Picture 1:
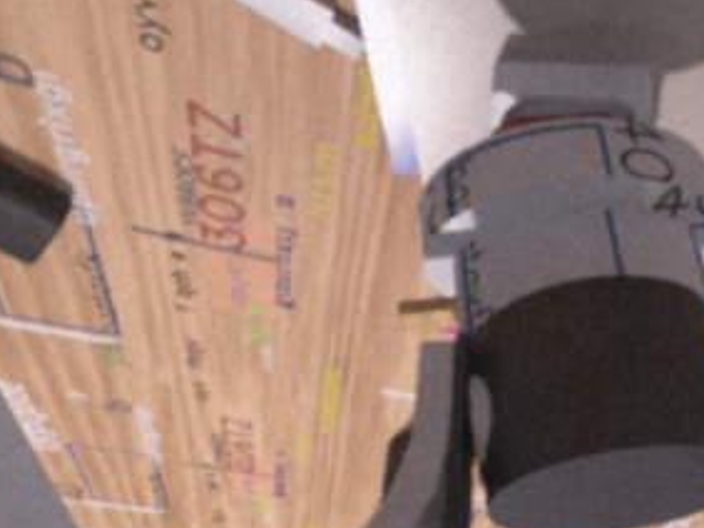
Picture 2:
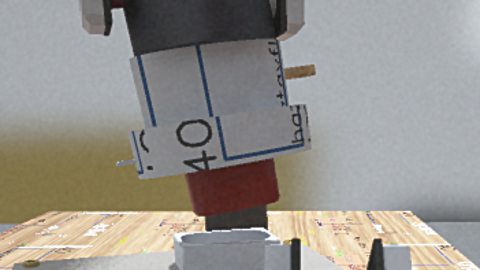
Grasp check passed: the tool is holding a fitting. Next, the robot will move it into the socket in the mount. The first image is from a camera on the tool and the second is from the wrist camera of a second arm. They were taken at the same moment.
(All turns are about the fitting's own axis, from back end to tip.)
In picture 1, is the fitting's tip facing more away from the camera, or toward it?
away
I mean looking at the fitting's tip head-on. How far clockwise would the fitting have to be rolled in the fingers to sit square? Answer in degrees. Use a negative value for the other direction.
0
